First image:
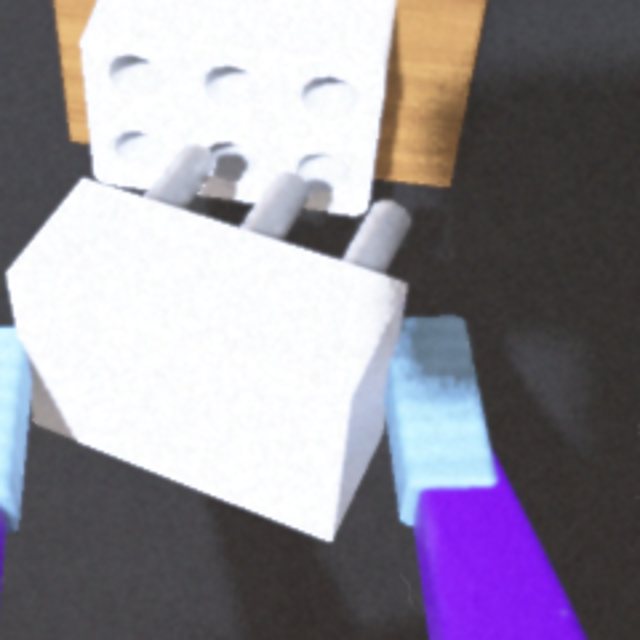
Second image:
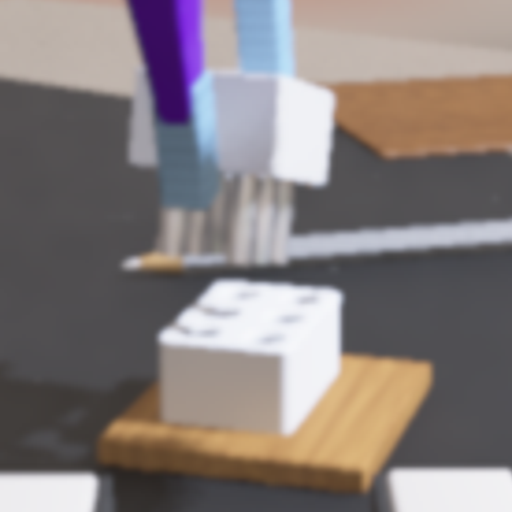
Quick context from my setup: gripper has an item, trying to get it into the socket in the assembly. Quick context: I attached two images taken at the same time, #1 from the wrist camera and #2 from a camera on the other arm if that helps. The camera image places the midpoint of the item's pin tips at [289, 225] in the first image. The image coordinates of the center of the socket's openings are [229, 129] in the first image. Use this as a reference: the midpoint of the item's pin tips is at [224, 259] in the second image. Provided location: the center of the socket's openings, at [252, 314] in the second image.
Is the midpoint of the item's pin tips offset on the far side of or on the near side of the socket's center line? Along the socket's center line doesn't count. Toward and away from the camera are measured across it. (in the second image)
near side
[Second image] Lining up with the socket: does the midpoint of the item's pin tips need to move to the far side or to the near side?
far side
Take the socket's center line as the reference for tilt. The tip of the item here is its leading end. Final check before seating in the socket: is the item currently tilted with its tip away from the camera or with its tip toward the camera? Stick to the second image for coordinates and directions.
It is tilted with its tip 14° toward the camera.
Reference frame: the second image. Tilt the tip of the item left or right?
Right
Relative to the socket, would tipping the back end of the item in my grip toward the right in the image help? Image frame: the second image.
No
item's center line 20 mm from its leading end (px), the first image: [217, 340]
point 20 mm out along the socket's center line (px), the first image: [198, 242]
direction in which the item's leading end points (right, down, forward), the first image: [0.44, -0.67, 0.59]
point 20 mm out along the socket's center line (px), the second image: [251, 208]
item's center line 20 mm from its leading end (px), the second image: [233, 144]
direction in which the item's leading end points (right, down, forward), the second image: [-0.09, 0.98, 0.18]
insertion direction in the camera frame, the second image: [0.00, 0.91, 0.41]
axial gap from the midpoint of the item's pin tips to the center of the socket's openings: 13.0 mm
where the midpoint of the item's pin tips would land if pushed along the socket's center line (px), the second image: [224, 329]
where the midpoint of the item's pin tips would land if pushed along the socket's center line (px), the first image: [304, 152]
